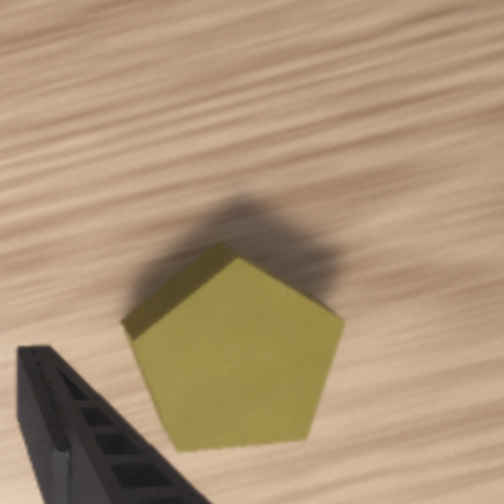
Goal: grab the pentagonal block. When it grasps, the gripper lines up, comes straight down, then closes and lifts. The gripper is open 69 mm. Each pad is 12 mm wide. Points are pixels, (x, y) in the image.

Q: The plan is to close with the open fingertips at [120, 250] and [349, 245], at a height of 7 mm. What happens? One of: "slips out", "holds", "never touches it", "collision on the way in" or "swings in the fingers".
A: slips out
